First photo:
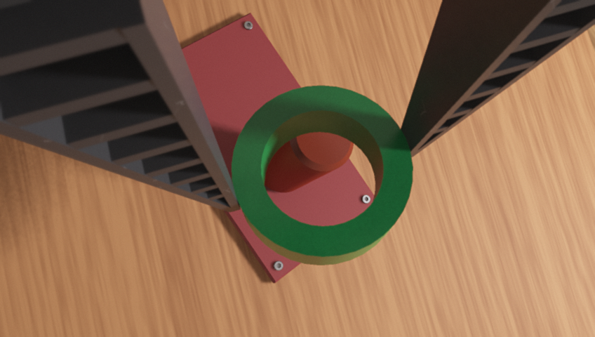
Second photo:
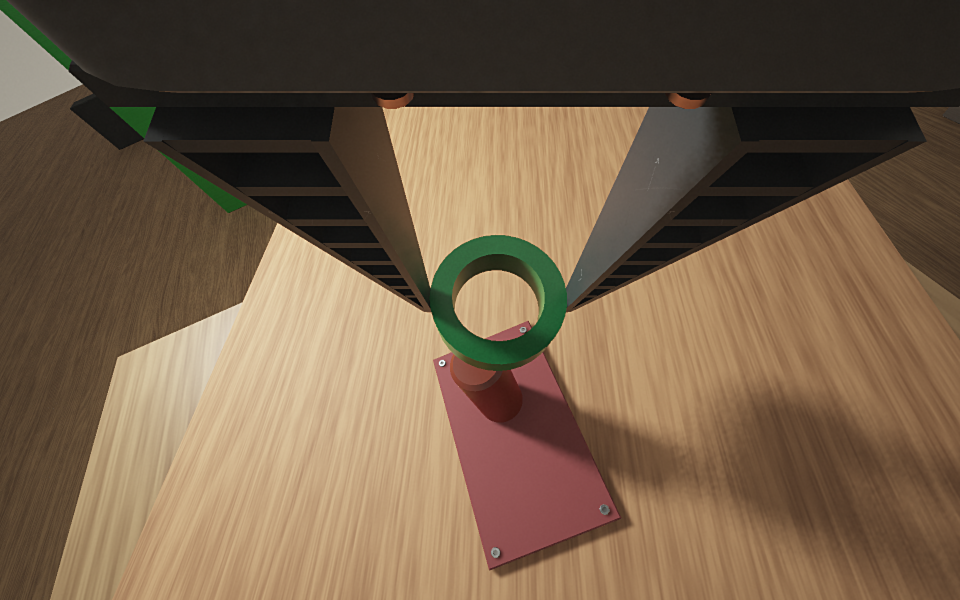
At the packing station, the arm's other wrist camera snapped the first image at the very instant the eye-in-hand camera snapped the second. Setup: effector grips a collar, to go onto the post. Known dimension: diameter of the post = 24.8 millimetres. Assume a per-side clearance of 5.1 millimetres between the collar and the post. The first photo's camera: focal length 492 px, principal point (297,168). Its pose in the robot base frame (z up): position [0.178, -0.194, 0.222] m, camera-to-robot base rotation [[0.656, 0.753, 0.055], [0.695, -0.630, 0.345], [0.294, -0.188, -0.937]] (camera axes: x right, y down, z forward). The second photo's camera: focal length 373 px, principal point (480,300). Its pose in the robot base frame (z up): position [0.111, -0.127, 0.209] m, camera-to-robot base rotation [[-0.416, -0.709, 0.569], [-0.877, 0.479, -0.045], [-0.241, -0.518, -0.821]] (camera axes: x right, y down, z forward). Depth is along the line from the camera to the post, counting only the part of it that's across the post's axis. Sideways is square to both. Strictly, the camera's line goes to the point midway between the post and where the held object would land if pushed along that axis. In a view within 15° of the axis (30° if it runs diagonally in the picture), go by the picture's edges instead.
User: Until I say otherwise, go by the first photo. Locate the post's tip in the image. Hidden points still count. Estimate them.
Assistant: (324,136)
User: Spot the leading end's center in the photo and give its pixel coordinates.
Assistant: (319,182)
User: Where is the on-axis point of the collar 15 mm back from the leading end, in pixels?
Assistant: (322,167)
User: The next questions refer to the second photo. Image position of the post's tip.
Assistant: (475,361)
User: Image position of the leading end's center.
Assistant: (496,308)
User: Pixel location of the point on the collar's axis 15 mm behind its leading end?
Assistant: (498,296)
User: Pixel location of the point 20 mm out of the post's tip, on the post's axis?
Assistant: (462,342)
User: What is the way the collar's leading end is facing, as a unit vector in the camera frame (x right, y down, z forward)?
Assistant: [0.00, 0.33, 0.94]
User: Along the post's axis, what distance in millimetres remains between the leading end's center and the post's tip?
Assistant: 14.7 mm
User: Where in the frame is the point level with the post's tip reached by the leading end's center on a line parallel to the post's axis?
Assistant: (503,325)
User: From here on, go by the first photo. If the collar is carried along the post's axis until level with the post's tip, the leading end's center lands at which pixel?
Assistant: (305,189)
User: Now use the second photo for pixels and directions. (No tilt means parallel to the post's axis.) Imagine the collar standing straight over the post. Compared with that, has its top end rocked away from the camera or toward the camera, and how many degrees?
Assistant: Toward the camera, 17 degrees.
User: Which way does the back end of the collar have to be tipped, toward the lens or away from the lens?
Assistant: Away from the lens
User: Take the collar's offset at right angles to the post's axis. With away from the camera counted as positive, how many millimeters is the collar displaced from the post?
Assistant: 9.9 mm
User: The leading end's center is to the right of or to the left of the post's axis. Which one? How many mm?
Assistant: Right, 18.3 mm
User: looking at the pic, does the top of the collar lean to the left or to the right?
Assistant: right
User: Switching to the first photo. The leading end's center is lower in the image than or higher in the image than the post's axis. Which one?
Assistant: Lower
